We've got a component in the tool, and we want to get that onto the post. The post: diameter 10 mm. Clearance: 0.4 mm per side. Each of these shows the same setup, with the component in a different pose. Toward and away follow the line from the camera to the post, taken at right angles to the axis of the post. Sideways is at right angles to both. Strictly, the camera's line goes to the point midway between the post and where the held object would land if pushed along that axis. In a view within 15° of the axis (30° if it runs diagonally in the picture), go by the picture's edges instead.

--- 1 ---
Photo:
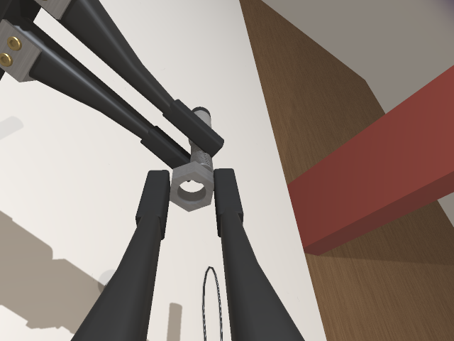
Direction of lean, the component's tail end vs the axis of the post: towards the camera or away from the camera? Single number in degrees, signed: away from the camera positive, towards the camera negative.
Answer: 0
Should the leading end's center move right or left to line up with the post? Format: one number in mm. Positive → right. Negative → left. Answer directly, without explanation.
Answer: 4.0
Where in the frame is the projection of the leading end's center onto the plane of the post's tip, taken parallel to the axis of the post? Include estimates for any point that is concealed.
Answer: (192, 175)
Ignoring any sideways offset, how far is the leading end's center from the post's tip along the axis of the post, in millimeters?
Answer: 4.4 mm

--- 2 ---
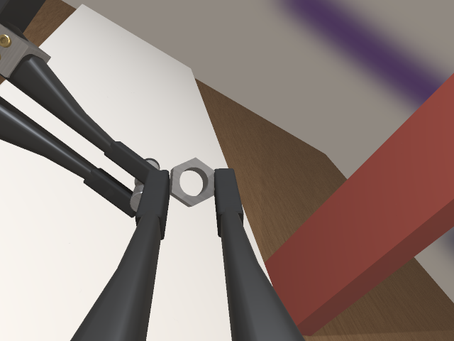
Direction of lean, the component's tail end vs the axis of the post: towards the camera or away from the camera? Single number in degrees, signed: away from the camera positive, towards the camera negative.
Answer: -22
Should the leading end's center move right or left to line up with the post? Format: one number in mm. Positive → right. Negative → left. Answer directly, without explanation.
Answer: -19.6
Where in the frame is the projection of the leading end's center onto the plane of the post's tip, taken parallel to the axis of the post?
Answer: (187, 176)
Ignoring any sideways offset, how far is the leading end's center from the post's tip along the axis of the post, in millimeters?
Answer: 12.1 mm

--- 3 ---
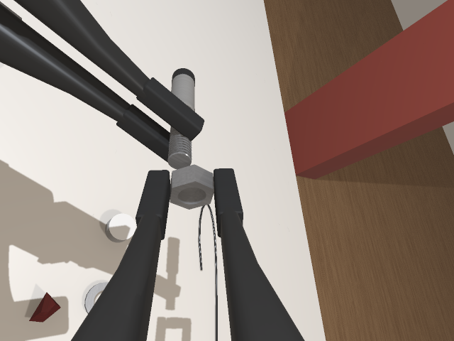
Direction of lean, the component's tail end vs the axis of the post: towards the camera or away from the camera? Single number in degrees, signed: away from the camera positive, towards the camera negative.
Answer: 5
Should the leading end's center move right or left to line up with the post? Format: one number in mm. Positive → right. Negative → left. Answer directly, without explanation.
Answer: -4.8
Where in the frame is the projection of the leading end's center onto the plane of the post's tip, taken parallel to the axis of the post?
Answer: (191, 166)
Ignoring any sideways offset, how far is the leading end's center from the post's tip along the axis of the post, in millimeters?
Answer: 7.1 mm

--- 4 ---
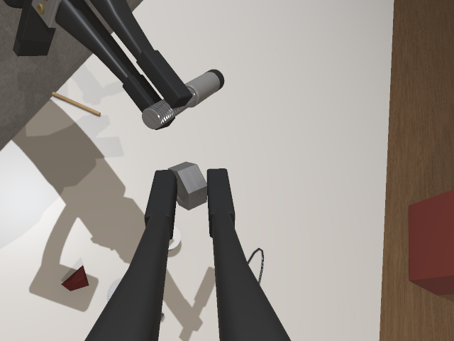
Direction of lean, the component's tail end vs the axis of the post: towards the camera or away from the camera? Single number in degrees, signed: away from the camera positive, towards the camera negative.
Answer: 27
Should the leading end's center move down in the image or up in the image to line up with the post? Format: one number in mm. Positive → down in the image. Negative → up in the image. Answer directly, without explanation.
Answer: -31.8
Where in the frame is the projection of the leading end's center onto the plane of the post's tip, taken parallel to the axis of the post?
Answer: (211, 164)
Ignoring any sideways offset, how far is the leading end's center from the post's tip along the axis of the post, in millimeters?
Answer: 14.5 mm

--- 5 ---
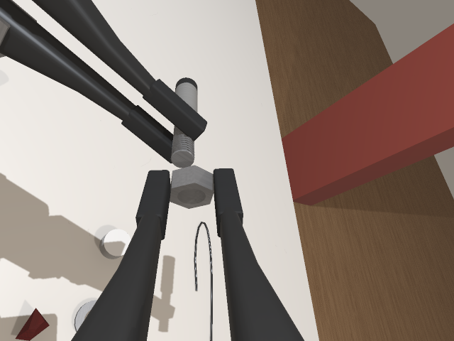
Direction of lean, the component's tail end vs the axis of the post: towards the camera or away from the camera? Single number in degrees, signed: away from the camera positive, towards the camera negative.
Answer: 13
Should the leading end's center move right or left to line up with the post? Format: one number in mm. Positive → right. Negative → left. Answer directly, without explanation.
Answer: -4.0
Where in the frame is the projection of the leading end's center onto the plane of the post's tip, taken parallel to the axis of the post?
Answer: (191, 165)
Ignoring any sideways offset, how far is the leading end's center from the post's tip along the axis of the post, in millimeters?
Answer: 9.0 mm

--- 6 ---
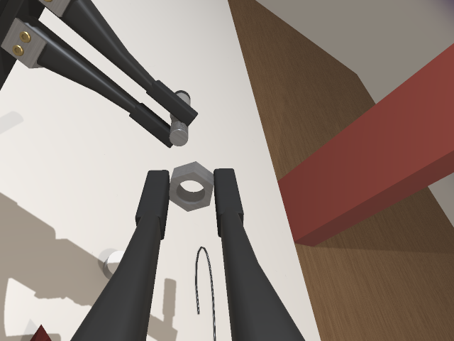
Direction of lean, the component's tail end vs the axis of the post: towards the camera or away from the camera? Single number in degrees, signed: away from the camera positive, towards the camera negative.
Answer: 1
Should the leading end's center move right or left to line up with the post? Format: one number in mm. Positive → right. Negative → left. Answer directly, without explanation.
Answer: -6.6
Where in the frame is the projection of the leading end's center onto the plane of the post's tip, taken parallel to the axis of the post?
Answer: (191, 139)
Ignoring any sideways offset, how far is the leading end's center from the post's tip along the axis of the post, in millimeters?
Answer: 41.8 mm

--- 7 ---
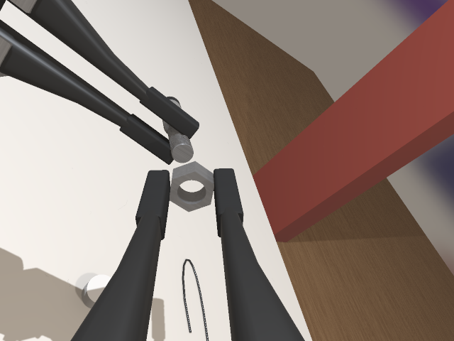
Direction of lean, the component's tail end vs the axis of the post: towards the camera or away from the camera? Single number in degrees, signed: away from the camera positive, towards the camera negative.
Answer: -2
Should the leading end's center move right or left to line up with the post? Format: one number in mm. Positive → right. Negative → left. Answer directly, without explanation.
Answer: -0.6
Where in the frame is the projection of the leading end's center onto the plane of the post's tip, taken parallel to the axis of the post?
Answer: (186, 160)
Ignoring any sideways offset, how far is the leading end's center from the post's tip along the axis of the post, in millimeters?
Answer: 18.1 mm

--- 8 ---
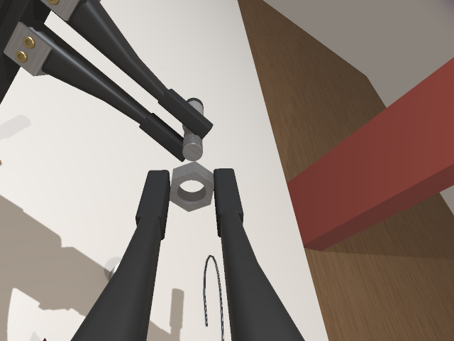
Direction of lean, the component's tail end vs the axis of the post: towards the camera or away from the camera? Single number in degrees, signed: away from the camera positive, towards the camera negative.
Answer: 0
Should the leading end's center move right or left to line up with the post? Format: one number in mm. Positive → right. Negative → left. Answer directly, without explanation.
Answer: 0.0
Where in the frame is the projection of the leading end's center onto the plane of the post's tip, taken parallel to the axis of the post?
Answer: (192, 152)
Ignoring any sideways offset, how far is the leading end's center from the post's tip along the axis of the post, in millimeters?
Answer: 25.9 mm
